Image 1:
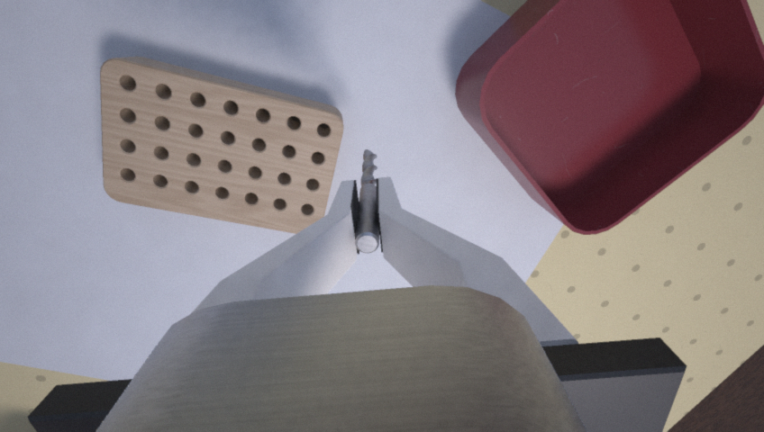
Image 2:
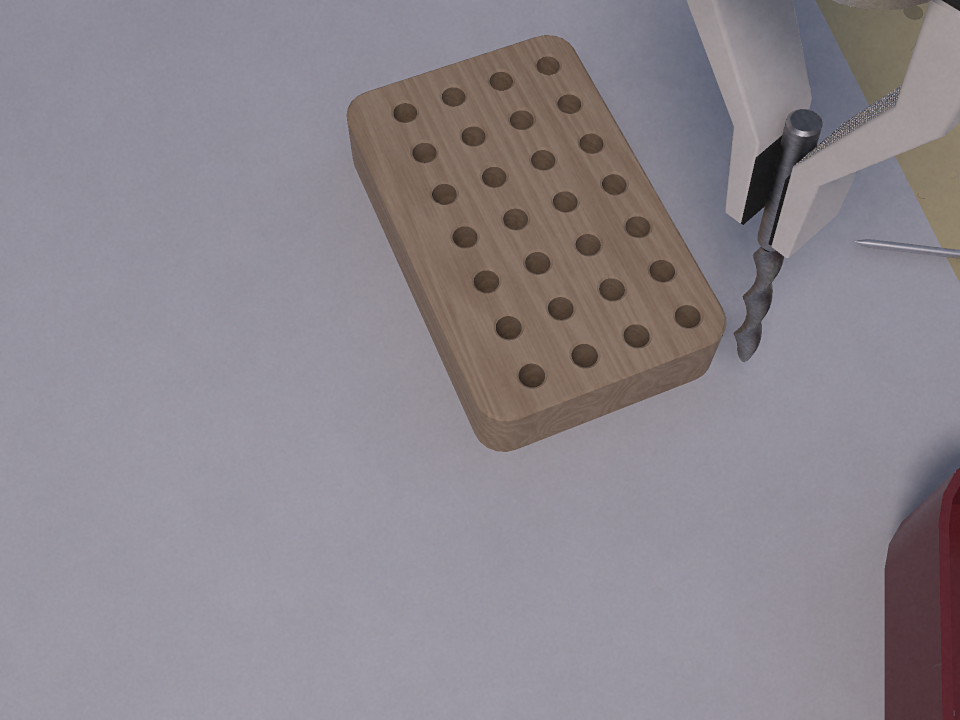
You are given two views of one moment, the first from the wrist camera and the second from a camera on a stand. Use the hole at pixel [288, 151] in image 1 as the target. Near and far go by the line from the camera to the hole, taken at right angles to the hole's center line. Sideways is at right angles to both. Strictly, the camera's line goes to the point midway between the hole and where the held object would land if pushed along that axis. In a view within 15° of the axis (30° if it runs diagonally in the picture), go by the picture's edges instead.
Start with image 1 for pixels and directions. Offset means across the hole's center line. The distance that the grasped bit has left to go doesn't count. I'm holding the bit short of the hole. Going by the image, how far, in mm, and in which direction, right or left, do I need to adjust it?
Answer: 42.9 mm, left

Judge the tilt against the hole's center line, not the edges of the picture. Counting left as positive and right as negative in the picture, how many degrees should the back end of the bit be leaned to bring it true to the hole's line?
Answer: -5°

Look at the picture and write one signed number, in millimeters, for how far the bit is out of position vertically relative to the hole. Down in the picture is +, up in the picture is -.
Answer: -4.0 mm

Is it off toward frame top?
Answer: Yes

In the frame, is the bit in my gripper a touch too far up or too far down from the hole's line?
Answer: up
